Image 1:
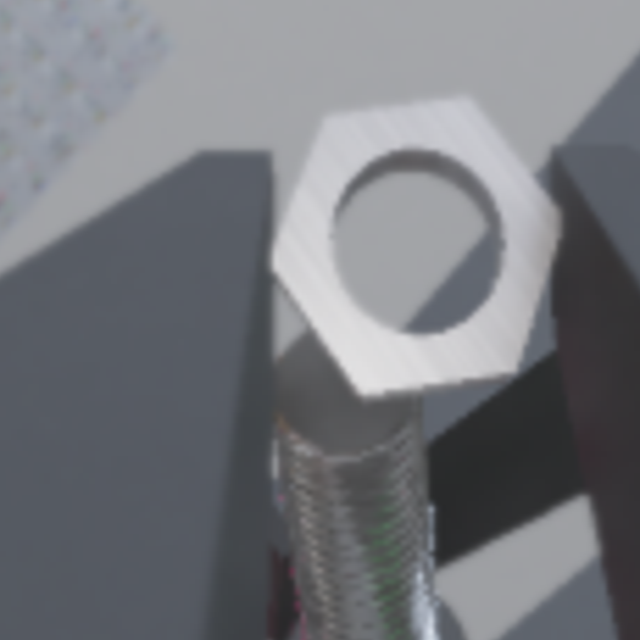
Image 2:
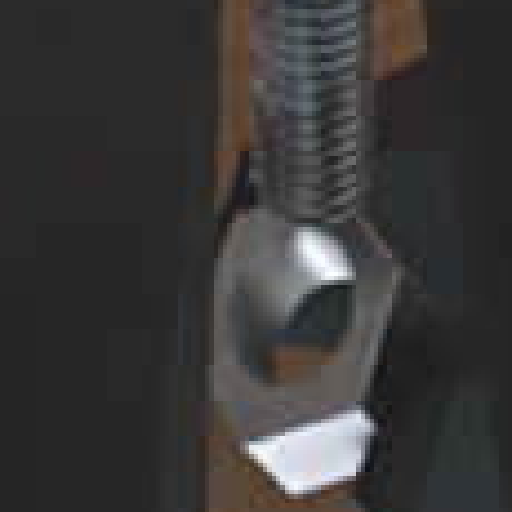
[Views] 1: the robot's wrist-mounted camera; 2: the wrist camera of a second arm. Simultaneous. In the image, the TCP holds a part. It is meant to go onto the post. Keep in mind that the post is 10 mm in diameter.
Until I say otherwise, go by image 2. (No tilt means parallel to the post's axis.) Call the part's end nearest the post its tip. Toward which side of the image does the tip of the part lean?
Left
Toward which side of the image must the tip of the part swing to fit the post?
Right
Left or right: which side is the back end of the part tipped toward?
Right
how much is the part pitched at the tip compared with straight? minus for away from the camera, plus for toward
+17°
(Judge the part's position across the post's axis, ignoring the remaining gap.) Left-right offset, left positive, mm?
1.5 mm
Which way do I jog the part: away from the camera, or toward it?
away
